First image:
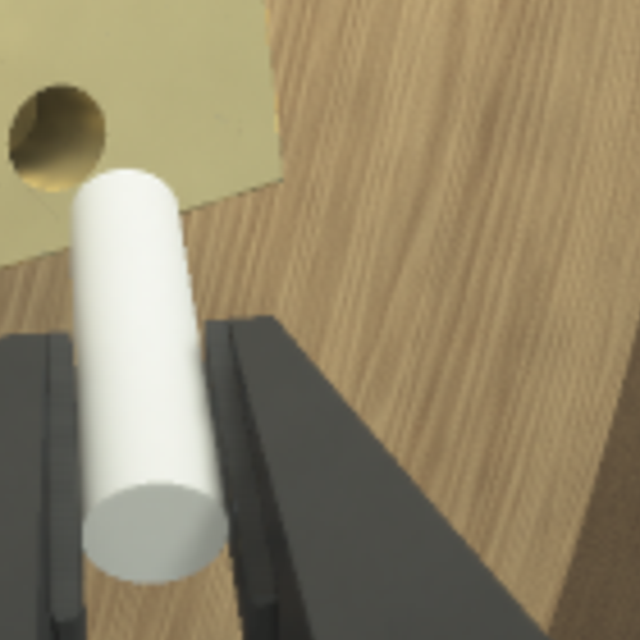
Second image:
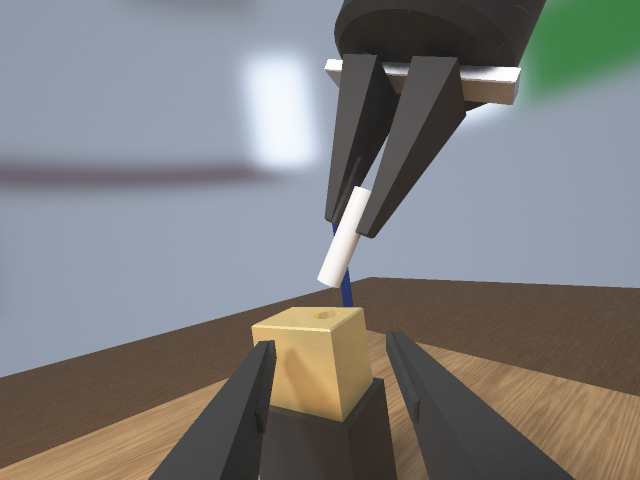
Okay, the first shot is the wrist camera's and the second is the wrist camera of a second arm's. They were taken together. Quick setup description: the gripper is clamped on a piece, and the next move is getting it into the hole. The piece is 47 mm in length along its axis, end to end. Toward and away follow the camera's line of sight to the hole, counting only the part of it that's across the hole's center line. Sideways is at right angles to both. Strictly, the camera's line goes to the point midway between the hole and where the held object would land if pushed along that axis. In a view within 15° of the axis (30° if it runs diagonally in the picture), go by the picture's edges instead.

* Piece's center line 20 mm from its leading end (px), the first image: [135, 331]
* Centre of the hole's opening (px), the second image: [326, 314]
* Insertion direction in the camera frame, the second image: [0.14, 0.99, 0.00]

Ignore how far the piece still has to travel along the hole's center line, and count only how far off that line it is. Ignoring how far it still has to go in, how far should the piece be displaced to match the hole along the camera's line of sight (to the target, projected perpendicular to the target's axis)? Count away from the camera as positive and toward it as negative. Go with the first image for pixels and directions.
-3 mm

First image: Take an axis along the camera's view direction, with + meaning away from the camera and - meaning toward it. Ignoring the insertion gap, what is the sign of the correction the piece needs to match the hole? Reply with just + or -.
-
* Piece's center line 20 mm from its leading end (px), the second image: [344, 243]

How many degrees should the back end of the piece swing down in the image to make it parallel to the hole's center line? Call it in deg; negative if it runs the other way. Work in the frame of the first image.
-26.5
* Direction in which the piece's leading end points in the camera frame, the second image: [-0.37, 0.93, 0.06]
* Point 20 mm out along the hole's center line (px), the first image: [147, 179]
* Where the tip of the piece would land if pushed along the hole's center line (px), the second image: [332, 311]
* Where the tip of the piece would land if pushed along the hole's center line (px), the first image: [65, 185]
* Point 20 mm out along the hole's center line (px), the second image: [320, 271]
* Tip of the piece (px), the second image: [328, 282]
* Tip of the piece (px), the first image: [124, 215]

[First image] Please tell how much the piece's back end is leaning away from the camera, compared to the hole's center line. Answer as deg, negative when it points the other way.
-14.5

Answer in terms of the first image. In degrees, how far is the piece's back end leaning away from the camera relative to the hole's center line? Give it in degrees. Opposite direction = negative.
-14.5
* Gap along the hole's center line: 14 mm
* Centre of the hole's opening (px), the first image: [57, 138]

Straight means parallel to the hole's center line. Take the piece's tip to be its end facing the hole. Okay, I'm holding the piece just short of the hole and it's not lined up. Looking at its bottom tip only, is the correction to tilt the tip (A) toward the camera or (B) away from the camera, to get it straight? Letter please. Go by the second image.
A

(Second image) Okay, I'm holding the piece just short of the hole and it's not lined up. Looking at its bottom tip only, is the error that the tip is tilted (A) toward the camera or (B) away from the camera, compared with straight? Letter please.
B

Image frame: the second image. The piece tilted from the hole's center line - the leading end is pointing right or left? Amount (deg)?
29.7° left
